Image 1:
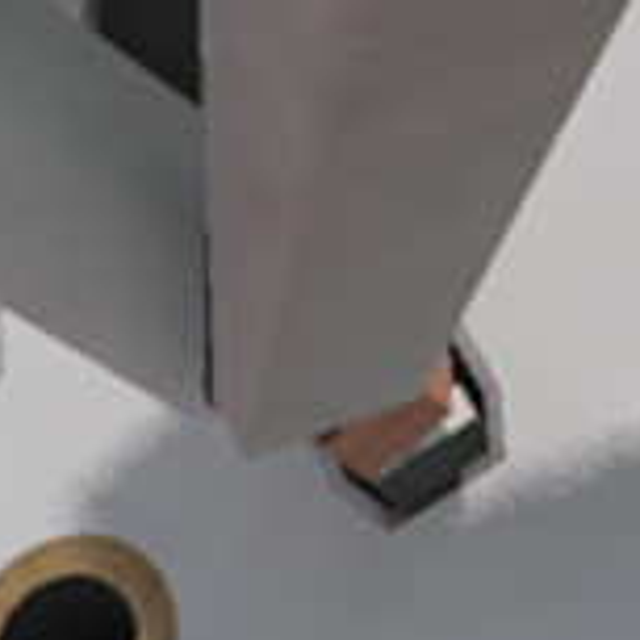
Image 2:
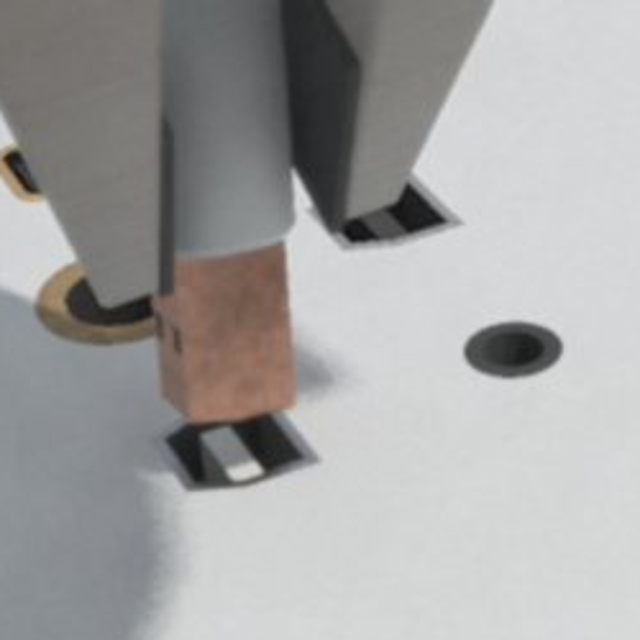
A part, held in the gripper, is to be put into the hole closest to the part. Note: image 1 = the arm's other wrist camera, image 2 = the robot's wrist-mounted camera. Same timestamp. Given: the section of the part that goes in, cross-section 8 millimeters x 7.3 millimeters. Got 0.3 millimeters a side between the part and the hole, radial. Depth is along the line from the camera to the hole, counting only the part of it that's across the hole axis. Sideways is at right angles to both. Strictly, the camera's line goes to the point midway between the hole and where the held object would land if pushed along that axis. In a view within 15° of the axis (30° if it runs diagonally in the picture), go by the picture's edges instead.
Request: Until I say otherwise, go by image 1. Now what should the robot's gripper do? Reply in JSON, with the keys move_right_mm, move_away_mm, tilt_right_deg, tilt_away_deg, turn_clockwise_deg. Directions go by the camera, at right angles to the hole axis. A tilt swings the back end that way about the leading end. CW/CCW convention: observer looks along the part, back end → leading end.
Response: {"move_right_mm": -0.1, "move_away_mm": 0.0, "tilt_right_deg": 12, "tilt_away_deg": -8, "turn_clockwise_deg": 0}
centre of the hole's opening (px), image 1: (409, 427)
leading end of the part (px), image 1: (387, 397)
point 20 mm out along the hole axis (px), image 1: (270, 253)
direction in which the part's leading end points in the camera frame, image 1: [0.62, 0.21, 0.75]
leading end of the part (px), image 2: (225, 401)
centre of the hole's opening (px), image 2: (230, 444)
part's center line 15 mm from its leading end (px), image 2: (207, 186)
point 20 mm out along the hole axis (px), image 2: (200, 191)
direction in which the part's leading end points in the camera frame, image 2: [0.10, 0.86, 0.50]
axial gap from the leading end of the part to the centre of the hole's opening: 4 mm
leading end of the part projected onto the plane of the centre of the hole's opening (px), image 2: (230, 445)
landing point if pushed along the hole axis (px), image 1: (411, 427)
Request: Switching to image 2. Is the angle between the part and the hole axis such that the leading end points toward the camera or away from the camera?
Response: toward
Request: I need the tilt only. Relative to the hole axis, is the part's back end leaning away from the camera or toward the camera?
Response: away
